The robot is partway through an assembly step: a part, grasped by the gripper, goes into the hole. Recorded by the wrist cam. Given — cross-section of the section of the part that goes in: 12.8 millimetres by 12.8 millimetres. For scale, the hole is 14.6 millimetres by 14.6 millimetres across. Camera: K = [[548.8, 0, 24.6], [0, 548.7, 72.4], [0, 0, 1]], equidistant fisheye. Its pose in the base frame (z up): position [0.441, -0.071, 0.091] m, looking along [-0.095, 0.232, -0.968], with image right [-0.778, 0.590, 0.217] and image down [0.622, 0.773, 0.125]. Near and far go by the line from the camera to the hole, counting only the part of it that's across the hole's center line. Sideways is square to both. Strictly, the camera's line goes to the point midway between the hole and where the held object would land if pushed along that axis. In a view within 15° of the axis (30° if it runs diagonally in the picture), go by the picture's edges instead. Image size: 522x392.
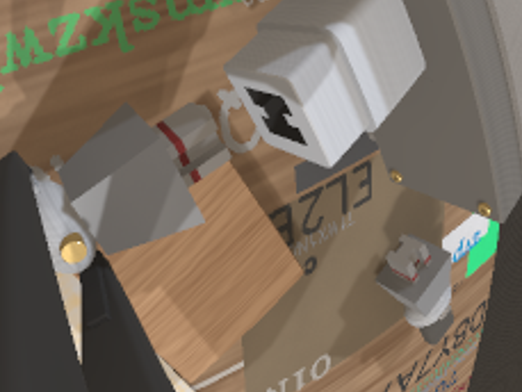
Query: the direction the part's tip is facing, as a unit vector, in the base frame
[-0.99, 0.08, 0.15]
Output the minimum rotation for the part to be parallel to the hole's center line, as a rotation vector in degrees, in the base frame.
[0, -9, 4]
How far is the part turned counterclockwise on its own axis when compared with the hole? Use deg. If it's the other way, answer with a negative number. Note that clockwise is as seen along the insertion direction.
-3
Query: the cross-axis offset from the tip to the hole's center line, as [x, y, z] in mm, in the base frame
[0.0, 1.7, 13.1]
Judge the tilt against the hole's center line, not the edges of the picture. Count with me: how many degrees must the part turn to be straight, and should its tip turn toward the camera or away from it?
5 degrees, away from the camera.
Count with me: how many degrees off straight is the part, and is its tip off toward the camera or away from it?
5 degrees, toward the camera.
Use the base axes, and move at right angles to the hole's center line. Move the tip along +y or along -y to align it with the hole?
+y
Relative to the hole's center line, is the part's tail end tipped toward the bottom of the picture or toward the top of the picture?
up
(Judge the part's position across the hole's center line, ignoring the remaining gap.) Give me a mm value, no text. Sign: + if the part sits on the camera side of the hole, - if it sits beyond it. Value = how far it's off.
-10.1
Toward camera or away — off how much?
10.1 mm away from the camera.
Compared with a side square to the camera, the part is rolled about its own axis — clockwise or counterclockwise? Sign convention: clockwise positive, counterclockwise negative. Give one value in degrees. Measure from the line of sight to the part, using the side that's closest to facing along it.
+32
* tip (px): (211, 128)
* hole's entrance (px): (275, 116)
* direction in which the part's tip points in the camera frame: [0.84, -0.53, -0.04]
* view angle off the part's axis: 79 deg
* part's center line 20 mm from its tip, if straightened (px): (152, 181)
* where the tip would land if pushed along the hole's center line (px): (241, 101)
